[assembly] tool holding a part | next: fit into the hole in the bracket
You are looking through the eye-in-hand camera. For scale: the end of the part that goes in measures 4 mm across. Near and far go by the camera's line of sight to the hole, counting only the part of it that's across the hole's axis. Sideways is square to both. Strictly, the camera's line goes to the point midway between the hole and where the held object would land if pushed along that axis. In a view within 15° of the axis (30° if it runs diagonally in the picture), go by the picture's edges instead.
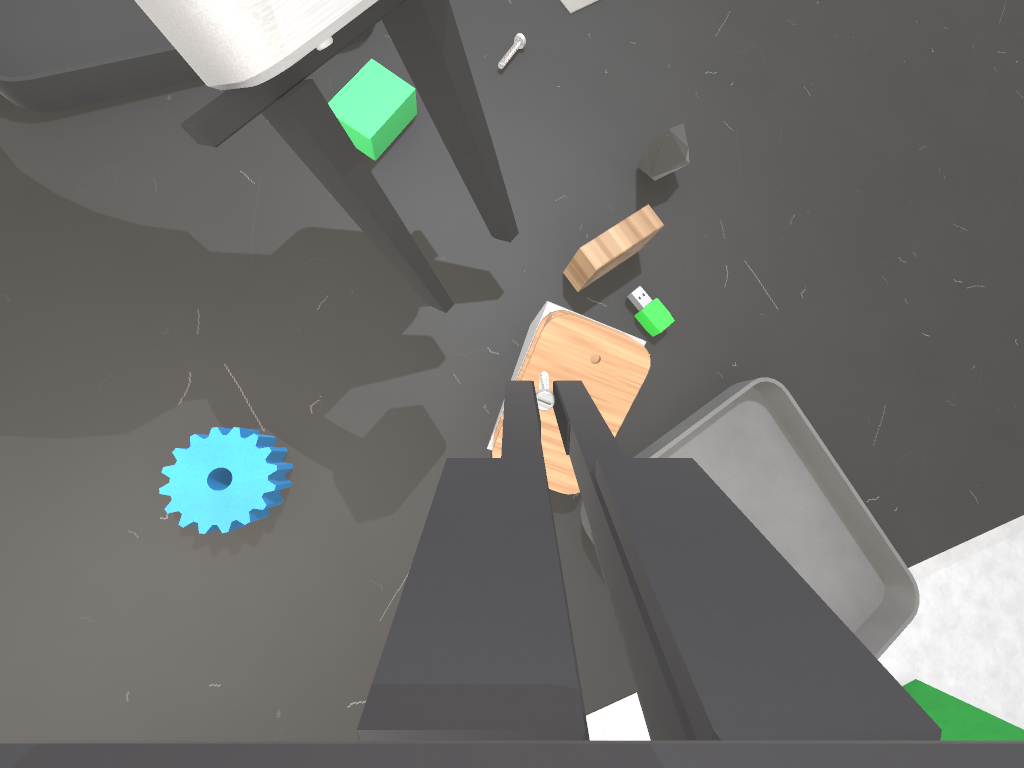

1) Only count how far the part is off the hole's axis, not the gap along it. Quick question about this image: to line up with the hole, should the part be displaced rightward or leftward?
It should be displaced rightward.
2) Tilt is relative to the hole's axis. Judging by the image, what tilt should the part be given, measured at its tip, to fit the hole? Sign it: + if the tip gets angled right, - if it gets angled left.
-6°
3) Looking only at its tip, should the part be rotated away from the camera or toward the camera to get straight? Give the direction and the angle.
Away from the camera, 2°
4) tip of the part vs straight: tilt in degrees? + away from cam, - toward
-2°
